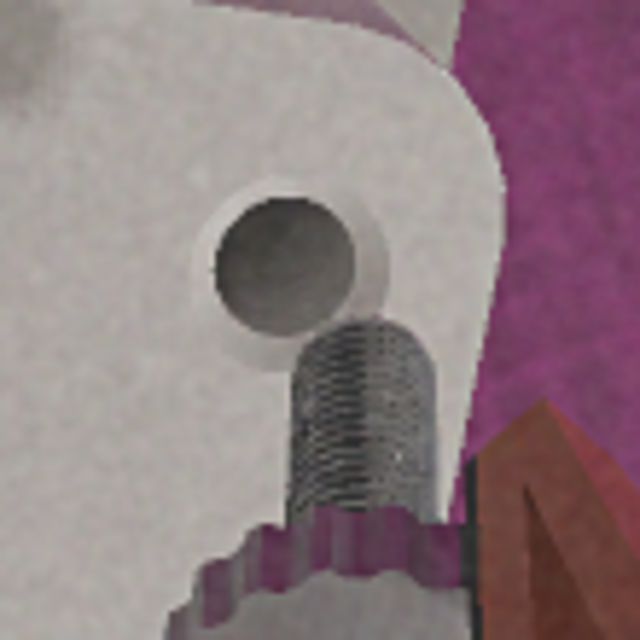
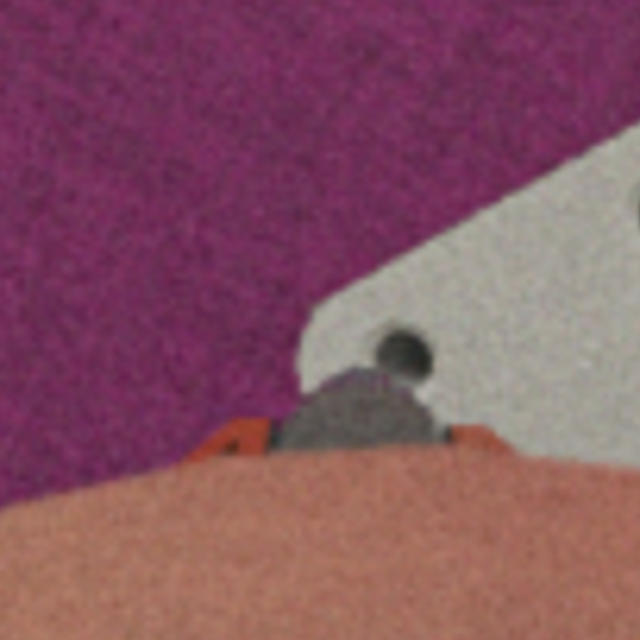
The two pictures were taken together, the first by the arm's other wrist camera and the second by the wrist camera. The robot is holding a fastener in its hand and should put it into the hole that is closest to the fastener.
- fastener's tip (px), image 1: [364, 376]
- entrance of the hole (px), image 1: [290, 275]
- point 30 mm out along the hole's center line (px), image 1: [394, 438]
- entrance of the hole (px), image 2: [400, 363]
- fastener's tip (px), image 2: [358, 393]
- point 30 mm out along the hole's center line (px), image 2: [340, 411]
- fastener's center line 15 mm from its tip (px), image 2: [359, 424]
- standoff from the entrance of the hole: 20 mm
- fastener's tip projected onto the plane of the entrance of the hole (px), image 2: [397, 362]
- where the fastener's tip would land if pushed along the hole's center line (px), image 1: [295, 271]

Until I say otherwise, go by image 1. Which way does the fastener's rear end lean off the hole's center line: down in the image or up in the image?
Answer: down

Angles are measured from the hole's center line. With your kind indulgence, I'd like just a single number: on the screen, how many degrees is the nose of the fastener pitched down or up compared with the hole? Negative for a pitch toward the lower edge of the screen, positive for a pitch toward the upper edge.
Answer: +12°

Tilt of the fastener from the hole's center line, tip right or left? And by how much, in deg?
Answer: 12 degrees right

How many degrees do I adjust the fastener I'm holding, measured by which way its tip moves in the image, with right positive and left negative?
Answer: -12°
